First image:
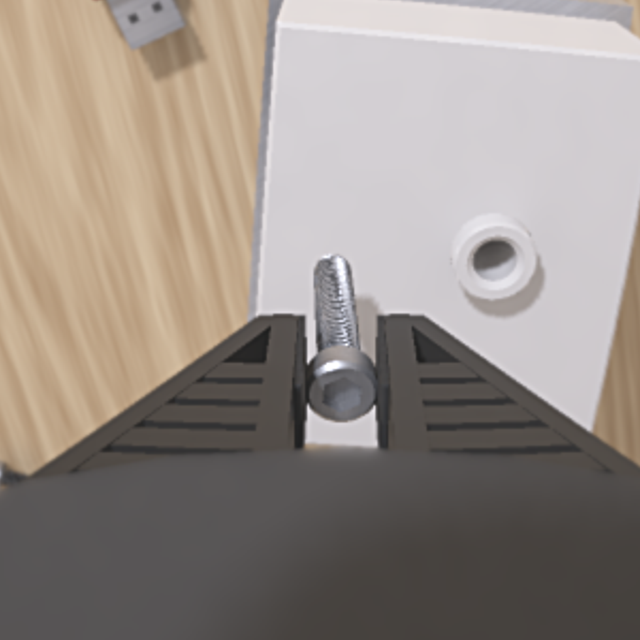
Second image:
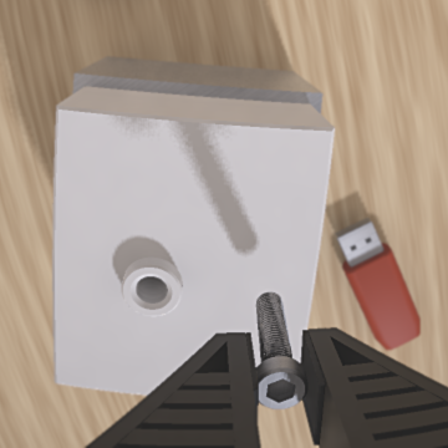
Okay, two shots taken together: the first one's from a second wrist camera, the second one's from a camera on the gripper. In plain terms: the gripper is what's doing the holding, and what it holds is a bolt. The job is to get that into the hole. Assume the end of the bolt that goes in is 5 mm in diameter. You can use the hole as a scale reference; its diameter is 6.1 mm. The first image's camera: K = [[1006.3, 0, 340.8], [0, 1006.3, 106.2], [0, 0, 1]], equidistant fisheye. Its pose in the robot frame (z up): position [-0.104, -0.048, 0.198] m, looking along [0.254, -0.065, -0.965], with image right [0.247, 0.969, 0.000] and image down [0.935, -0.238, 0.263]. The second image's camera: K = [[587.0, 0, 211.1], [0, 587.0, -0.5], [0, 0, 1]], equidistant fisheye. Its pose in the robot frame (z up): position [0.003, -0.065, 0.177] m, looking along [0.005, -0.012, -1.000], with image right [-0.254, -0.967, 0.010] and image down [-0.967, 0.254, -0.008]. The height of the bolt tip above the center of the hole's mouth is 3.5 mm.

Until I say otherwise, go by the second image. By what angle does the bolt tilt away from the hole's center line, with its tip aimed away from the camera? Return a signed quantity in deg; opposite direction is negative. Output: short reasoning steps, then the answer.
If it were straight, the bolt would be seen about 30° from end-on
It's seen about 27° from end-on
Its tail end leans 30 - 27 = 3° closer to the camera, so its tip points farther from the camera
So: 3

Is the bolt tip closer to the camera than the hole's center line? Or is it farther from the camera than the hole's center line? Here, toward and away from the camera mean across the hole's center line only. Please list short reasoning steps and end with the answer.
The second image: tip at [269, 302], hole at [151, 292]
The first image: tip at [332, 270], hole at [496, 263]
Let g be the gap along the axis, d the offset away from the second image's camera, and s the offset to the right in the second image
s ≈ 21.8 mm
In the second image it looks -1.5 mm out along the axis: 0.48 g + 0.86 d - 0.17 s = -1.5
In the first image it looks -6.0 mm out along the axis: 0.43 g - 0.84 d - 0.31 s = -6.0
Solving: g = 3.2 mm, d = 0.8 mm
So: farther

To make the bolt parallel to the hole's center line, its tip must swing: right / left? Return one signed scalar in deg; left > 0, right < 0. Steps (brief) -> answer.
Tip at [269, 302]
20 mm back along its center line: [276, 358]
If it were straight, that would be at [282, 362]
The difference has a component of 5.5 px left
At about 6.54 px/mm, that's 5.5 / 6.54 = 0.8 mm
Its tail end leans asin(0.8 / 20) = 2° that way, so its tip points right
So: 2
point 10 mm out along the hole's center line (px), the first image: [507, 296]
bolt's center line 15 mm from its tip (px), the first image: [336, 328]
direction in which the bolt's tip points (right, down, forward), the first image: [-0.04, -0.30, 0.95]
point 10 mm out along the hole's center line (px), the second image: [146, 318]
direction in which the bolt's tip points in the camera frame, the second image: [0.03, 0.05, 1.00]
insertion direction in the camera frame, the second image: [-0.01, 0.01, 1.00]
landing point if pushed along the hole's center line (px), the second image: [267, 294]
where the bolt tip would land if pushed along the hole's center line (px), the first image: [332, 259]

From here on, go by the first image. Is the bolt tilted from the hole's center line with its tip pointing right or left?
left

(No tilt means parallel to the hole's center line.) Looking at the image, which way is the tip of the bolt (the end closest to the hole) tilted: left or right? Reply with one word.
left
